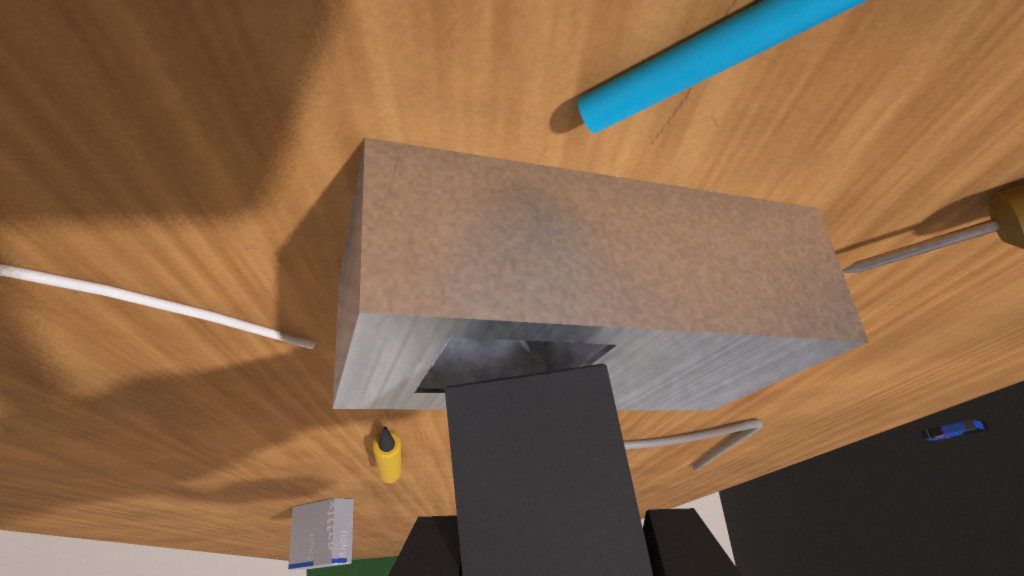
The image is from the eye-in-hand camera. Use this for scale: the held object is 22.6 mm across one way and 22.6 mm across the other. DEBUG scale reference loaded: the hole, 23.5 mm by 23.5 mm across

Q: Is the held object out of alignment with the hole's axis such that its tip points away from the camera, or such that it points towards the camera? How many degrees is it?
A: 1 degree towards
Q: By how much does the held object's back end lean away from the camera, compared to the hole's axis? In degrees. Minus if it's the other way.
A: 1
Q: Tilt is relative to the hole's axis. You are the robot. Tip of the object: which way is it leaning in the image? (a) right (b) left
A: b
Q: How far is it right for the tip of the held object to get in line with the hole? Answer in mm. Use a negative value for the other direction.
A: -2.2
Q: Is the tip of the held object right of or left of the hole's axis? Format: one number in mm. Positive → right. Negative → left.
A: 2.2
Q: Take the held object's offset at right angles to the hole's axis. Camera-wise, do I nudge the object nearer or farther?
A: nearer
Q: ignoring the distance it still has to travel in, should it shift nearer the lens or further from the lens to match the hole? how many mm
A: nearer the lens, 2.0 mm
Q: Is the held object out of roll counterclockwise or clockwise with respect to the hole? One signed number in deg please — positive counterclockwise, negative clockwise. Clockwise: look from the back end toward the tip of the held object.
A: 21
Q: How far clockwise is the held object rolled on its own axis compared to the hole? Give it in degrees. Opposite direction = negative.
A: -21
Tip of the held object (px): [525, 394]
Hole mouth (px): [508, 370]
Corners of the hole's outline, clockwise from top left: [453, 338], [611, 346], [549, 393], [418, 391]
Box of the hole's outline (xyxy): [418, 338, 611, 393]
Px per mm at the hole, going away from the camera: 2.0
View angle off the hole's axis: 72 degrees
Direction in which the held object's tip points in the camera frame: [-0.14, -0.90, 0.42]
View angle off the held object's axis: 76 degrees
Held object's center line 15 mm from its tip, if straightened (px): [535, 495]
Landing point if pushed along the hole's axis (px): [523, 373]
